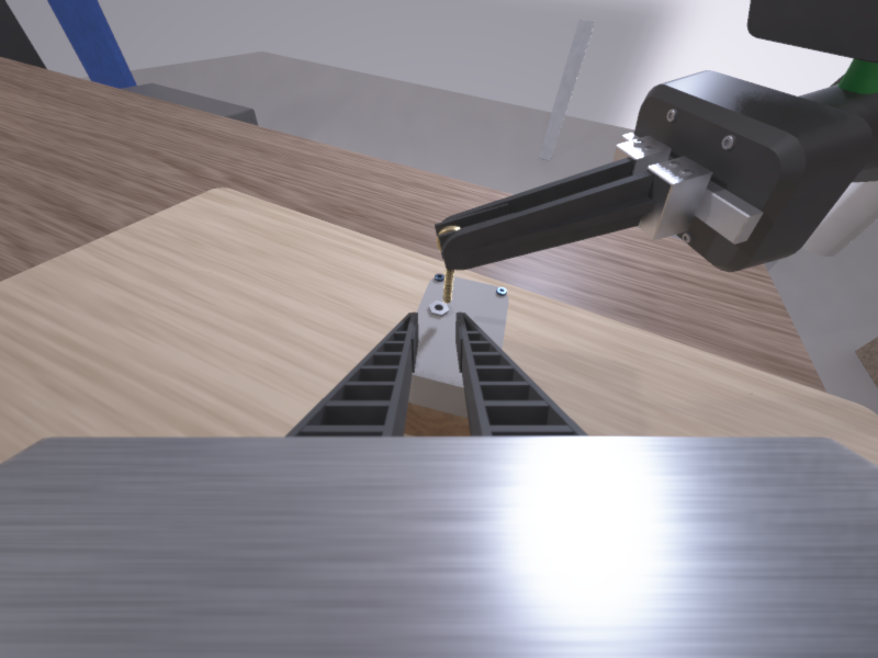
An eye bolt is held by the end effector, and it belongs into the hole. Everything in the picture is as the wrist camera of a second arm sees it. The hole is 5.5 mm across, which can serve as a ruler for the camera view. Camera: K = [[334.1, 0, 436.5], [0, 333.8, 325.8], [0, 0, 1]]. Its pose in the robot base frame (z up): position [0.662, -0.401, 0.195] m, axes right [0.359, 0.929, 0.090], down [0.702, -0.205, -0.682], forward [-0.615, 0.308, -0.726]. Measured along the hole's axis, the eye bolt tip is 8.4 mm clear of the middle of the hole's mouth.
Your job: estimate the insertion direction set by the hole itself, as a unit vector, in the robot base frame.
[0.00, 0.00, -1.00]
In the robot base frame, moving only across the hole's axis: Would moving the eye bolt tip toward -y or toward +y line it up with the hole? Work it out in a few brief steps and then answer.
Move to the right ≈ -4.0 mm, along [0.46, 0.89, 0.00]
Move further from the camera ≈ 2.7 mm, along [-0.89, 0.46, 0.00]
y: -4.0 × 0.89 + 2.7 × 0.46 = -2.3 mm
=> -y
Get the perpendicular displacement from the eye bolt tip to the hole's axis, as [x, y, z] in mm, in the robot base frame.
[-4.2, -2.3, 0.0]
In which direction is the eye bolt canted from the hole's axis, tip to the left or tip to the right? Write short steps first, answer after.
Tip at (446, 300)
30 mm back along its center line: (451, 256)
If it were straight, that would be at (453, 256)
The difference has a component of 2.3 px to the left
At about 2.0 px/mm, that's 2.3 / 2.0 = 1.2 mm
Its rear end leans asin(1.2 / 30) = 2° that way, so its tip points to the right
=> Right
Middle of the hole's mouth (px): (438, 307)
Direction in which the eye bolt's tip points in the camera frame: [-0.05, 0.69, 0.73]
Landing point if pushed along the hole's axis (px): (445, 311)
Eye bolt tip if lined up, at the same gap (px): (440, 296)
